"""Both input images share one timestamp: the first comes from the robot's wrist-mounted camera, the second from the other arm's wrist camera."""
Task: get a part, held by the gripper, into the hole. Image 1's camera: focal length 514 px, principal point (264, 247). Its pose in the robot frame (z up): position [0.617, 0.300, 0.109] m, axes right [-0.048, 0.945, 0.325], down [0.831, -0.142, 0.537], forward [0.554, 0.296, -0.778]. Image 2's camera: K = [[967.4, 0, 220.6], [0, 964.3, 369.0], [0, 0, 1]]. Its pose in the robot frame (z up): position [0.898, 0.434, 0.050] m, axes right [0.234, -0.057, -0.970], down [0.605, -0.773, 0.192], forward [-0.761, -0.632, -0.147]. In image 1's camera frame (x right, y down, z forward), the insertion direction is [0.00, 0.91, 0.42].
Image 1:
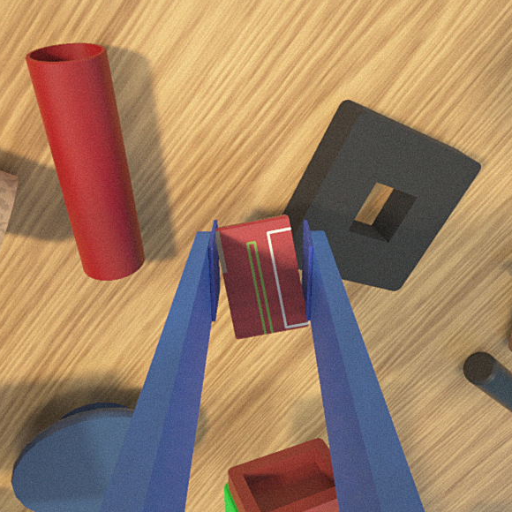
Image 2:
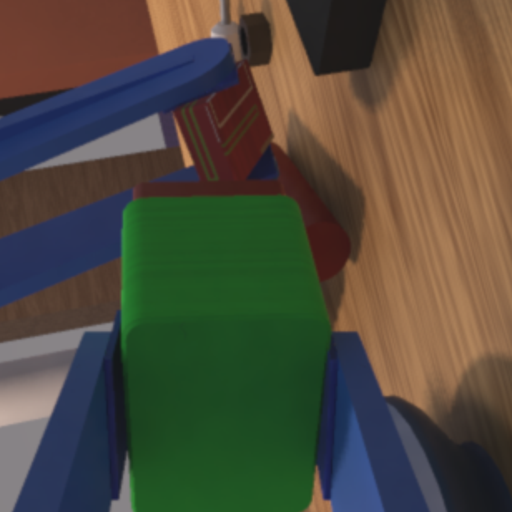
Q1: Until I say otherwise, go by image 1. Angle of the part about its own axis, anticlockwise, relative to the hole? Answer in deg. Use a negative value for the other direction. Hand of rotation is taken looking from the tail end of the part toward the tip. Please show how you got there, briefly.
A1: Across its tip, its midline runs from (239, 335) to (306, 323)
Matched to the hole, that would run from (241, 338) to (302, 320)
So it's rolled about 23° clockwise
Answer: -23

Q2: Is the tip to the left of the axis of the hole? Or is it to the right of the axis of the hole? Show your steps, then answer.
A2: Tip at (272, 329), hole at (290, 479)
Gap along the axis ≈ 54.8 mm
Pushed straight in, it lands at (271, 477)
Its miss has a component of 19.2 px to the left
Scale that way ≈ 3.21 px/mm
Offset = 19.2 / 3.21 = 6.0 mm
Answer: left

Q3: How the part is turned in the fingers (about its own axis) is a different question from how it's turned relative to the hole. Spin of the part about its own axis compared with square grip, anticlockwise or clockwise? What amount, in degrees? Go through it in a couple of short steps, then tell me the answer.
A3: Across its tip, its midline runs from (239, 335) to (306, 323)
Square in the fingers, that would run from (239, 335) to (305, 323)
So it's rolled about 2° clockwise
Answer: clockwise, 2°

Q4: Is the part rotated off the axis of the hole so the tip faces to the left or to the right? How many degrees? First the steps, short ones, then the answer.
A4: Tip at (272, 329)
20 mm back along its center line: (258, 256)
If it were straight, that would be at (273, 262)
The difference has a component of 15.7 px to the left
At about 3.87 px/mm, that's 15.7 / 3.87 = 4.1 mm
Its tail end leans asin(4.1 / 20) = 12° that way, so its tip points to the right
Answer: right, 12°

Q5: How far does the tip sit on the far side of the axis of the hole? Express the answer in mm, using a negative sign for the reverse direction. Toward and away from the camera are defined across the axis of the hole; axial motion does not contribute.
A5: 0.5

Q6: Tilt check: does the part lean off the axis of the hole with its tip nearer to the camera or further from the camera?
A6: nearer

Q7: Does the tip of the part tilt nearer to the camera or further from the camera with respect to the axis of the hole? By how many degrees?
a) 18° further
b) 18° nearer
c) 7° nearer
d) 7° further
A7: b
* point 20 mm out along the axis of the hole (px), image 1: (292, 430)
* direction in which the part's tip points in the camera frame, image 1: [0.19, 0.98, 0.10]
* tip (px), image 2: (206, 150)
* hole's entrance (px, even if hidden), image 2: (207, 273)
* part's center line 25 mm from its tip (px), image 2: (239, 109)
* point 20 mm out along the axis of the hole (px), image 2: (201, 212)
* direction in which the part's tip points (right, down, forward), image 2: [-0.30, 0.56, -0.77]
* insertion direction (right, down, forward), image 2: [0.07, 0.63, -0.77]
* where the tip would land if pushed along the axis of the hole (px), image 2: (225, 298)

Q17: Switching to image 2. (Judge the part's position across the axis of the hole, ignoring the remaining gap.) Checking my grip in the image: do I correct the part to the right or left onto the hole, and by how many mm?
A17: Left, 2.4 mm

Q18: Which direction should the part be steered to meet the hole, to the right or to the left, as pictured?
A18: It should be steered to the left.

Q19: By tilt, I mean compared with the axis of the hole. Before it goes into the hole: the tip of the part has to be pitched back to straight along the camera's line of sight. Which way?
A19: Away from the lens

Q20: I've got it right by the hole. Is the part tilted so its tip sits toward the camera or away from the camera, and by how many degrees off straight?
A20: Tip toward the camera, 5°
